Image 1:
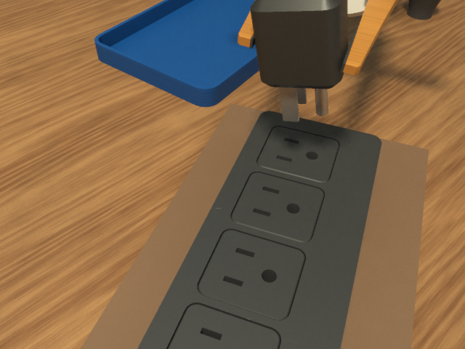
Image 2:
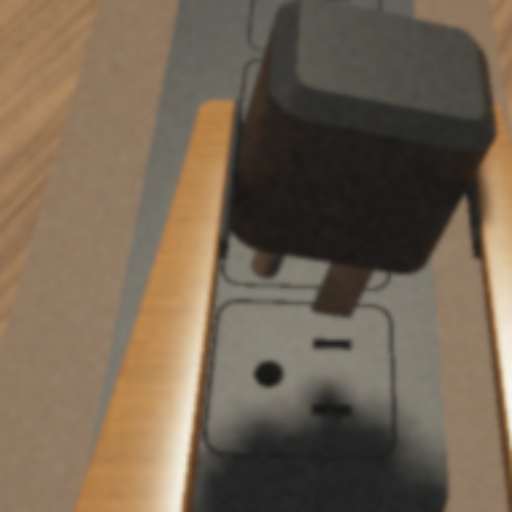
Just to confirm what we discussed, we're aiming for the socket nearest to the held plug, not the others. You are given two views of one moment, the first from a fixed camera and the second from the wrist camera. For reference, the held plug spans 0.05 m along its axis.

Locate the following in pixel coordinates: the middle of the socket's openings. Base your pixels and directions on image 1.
[299, 152]
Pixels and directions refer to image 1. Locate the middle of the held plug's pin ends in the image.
[307, 112]
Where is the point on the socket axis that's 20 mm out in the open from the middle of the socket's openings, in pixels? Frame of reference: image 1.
[305, 116]
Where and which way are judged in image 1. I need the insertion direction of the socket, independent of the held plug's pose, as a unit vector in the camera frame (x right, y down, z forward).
[-0.02, 0.71, 0.71]
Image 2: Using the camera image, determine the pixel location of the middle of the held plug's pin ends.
[300, 274]
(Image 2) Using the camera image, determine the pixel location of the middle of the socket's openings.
[302, 375]
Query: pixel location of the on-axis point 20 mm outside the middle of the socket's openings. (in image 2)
[306, 309]
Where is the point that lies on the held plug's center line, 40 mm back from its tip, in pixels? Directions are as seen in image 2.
[370, 106]
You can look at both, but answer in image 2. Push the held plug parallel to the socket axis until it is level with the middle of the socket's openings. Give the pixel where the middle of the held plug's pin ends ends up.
[295, 357]
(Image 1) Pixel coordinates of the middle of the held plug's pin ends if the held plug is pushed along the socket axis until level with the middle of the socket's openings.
[300, 157]
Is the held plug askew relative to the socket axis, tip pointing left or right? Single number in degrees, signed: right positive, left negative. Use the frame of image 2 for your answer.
-12
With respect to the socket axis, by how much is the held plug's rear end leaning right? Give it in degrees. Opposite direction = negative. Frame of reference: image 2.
+12
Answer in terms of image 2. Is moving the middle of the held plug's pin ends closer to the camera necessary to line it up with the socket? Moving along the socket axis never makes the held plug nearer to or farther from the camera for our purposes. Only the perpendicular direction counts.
yes
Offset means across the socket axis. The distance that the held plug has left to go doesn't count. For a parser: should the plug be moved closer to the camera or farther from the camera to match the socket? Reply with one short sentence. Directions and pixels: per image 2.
It should be moved closer to the camera.
